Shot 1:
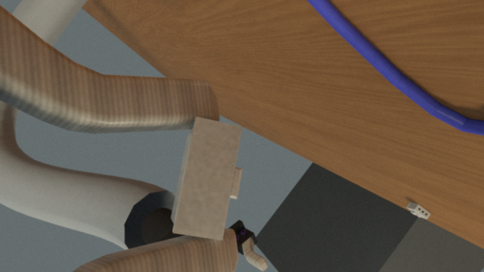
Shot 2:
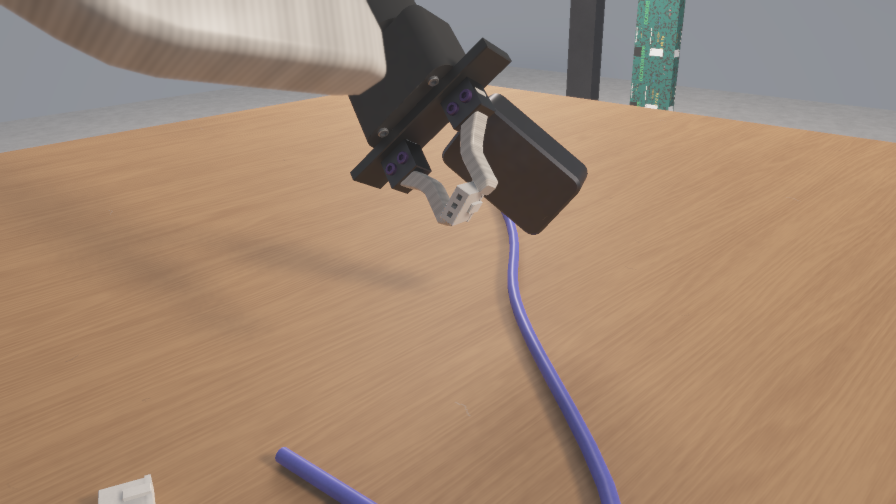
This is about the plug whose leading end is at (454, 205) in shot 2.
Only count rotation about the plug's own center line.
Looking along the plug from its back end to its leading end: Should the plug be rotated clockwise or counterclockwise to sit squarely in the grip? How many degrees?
18° counterclockwise

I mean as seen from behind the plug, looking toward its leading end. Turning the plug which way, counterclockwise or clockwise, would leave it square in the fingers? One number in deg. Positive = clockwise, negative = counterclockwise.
-18

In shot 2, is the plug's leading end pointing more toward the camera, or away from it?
toward
